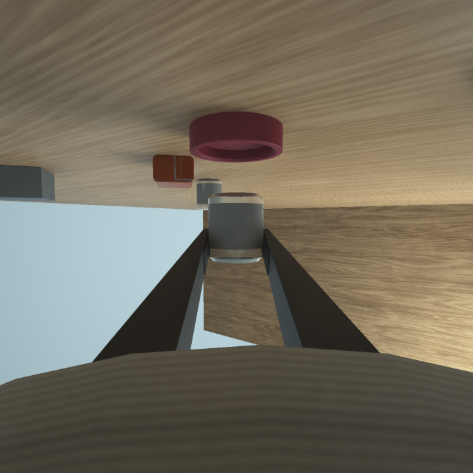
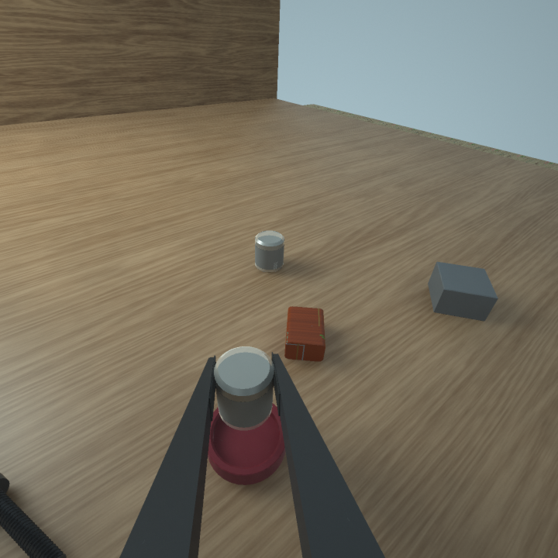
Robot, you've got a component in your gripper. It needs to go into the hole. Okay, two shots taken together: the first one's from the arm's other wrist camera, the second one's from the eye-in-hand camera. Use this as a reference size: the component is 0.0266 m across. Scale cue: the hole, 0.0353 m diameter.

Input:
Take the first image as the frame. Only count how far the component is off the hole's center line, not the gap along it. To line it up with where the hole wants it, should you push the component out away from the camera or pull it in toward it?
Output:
Pull in
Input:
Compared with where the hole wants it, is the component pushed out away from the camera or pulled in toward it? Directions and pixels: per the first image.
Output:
Pushed out
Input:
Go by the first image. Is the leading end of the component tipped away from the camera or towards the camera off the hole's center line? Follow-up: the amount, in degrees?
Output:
0 deg
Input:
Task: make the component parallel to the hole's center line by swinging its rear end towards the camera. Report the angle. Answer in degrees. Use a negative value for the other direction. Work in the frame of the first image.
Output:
0
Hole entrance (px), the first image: x=236, y=153
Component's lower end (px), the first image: x=235, y=194
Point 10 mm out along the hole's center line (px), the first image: x=236, y=174
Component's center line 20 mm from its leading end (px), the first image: x=235, y=236
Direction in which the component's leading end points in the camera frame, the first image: [0.00, -1.00, -0.06]
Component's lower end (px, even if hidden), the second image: x=245, y=406
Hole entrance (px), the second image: x=246, y=430
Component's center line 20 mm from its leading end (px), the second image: x=244, y=382
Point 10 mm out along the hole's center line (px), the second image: x=246, y=420
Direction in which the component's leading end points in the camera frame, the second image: [-0.03, 0.79, 0.61]
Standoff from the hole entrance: 19.2 mm
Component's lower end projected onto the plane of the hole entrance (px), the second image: x=246, y=426
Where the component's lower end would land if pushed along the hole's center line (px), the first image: x=235, y=154
